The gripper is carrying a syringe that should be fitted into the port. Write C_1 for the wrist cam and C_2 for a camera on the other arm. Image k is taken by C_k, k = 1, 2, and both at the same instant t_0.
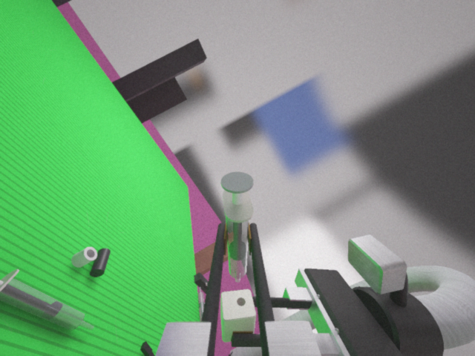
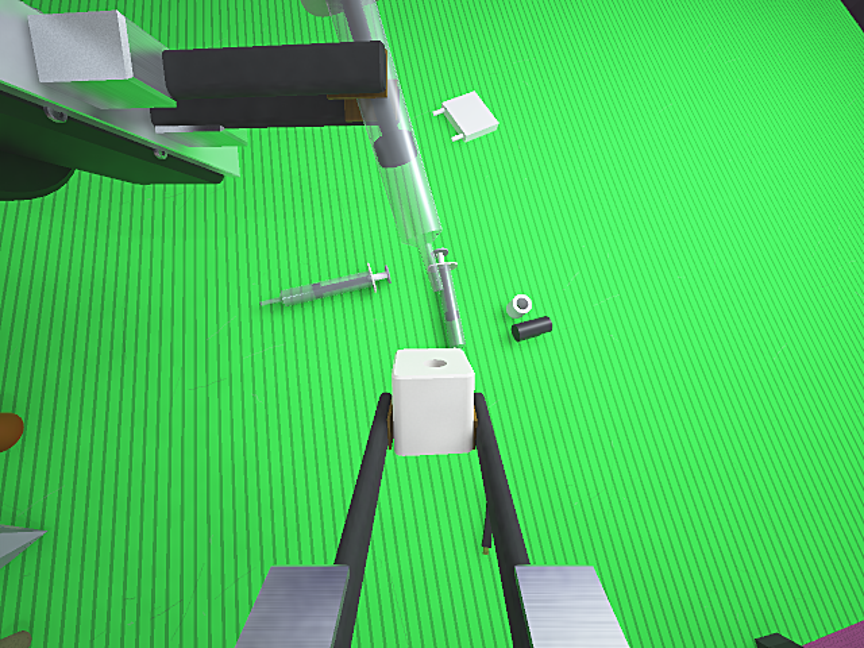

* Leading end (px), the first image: [237, 280]
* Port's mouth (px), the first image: [241, 301]
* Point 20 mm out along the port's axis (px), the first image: [242, 285]
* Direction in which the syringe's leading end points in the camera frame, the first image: [0.00, 0.81, 0.58]
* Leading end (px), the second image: [438, 290]
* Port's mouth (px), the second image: [434, 363]
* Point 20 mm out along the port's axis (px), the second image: [434, 307]
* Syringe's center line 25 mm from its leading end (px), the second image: [416, 219]
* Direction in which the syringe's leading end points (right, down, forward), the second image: [0.29, 0.94, 0.15]
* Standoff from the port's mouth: 25.2 mm
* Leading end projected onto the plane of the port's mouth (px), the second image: [438, 359]
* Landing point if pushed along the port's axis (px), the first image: [236, 300]

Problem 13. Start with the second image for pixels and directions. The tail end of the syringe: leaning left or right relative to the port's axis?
Left

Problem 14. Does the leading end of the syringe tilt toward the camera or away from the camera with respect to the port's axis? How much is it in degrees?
4° toward

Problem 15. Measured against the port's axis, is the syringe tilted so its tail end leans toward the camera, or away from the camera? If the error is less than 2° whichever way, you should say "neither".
Away

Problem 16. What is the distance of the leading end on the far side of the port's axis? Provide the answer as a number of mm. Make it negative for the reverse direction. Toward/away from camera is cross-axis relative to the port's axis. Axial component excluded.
+4.1
